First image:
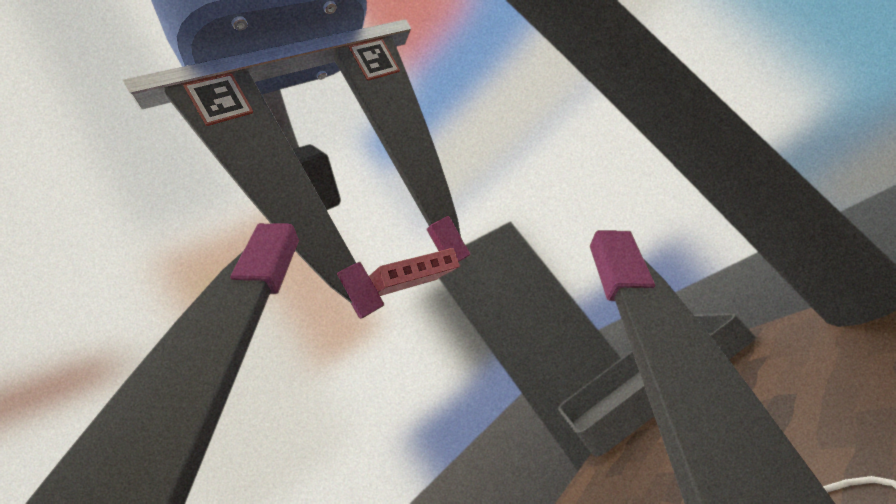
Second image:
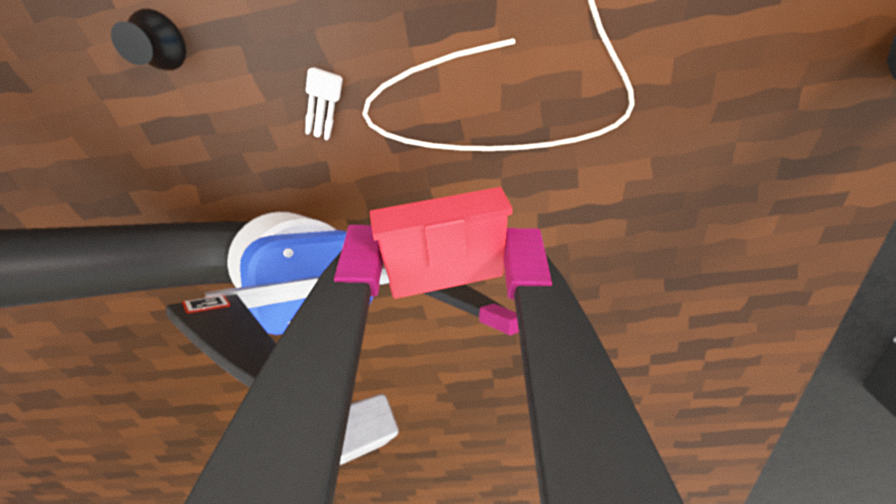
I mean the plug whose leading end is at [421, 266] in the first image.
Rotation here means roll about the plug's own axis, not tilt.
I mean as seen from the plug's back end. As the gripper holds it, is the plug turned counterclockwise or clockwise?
counterclockwise

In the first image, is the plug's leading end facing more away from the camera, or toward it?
toward

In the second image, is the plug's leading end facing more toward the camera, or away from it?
away
